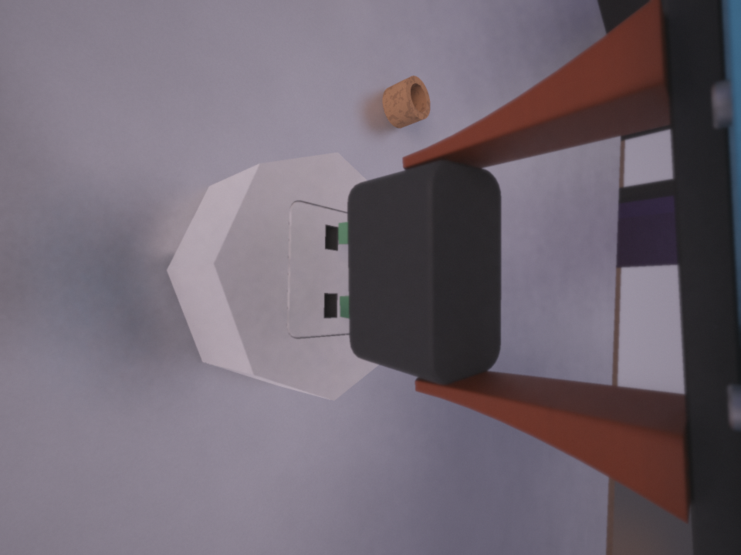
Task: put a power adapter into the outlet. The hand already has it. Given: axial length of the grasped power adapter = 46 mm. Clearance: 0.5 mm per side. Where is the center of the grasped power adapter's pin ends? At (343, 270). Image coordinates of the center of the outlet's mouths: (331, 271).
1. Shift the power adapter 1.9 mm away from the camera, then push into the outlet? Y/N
No. Tilt the power adapter's tail end 3.3° up in the image and 8.5° away from the camera, pivoting on its tip. Roll it 5.4° clockwise, as seen from its tail end. Then make that move, and guide it straight in.
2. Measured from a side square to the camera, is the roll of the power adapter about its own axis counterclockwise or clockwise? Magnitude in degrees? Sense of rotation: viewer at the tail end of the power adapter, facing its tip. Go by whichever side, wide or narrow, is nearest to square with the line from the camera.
2.7° counterclockwise
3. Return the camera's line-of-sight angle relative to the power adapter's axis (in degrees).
35.1
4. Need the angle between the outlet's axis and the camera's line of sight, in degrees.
41.6
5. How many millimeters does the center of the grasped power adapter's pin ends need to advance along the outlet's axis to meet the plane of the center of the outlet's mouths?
7.9 mm
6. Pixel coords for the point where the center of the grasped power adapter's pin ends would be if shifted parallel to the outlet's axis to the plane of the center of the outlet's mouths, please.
(326, 271)
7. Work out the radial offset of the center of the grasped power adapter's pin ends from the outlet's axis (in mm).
1.9
